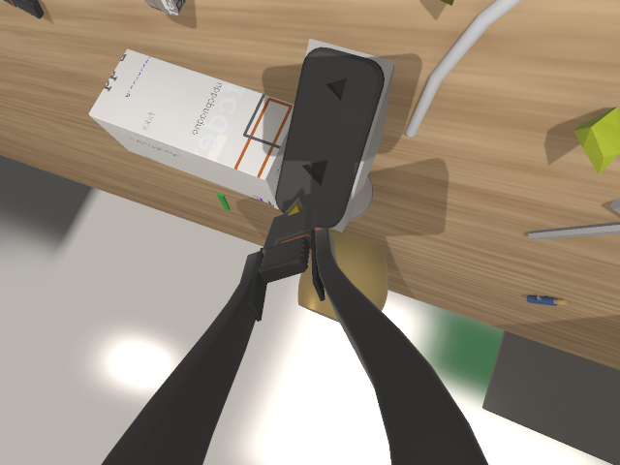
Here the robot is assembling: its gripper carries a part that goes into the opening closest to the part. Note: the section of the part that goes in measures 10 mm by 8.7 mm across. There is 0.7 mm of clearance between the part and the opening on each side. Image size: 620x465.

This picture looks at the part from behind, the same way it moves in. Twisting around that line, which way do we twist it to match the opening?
Clockwise.

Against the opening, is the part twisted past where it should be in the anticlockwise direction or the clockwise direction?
anticlockwise

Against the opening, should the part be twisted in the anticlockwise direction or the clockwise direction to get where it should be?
clockwise

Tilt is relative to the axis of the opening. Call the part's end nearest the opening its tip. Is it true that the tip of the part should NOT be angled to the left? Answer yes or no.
yes

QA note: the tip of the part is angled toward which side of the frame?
Left

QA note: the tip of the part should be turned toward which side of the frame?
Right

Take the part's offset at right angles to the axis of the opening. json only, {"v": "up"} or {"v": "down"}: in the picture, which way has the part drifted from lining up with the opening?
{"v": "down"}

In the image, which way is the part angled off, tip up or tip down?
Tip up

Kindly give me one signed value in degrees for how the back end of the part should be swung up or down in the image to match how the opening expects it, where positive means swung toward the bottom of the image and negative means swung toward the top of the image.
-3°
